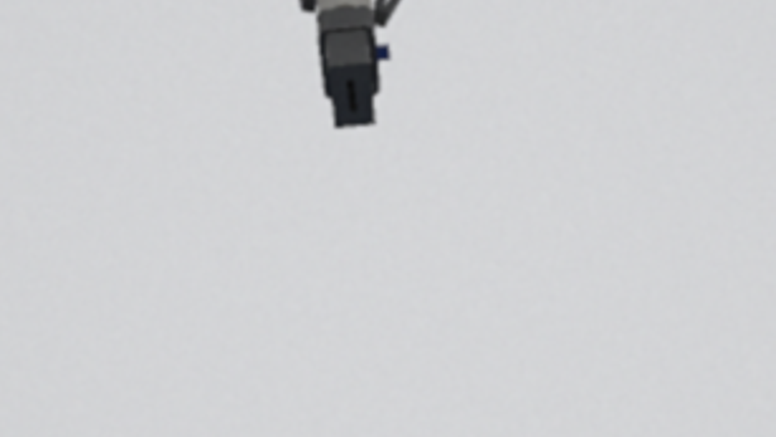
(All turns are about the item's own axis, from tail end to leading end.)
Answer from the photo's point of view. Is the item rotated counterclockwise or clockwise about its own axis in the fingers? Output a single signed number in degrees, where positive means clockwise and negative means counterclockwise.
-16

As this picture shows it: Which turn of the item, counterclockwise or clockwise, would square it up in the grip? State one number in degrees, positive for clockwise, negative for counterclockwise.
16
